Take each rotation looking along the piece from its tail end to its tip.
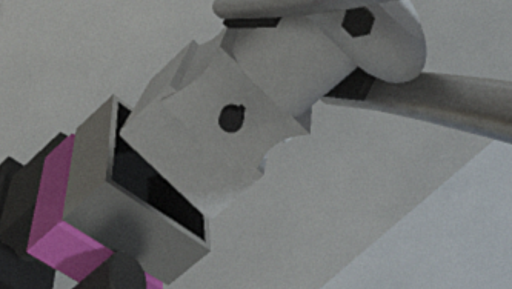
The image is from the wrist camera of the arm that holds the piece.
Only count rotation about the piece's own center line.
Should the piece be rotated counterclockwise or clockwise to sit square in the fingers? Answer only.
counterclockwise
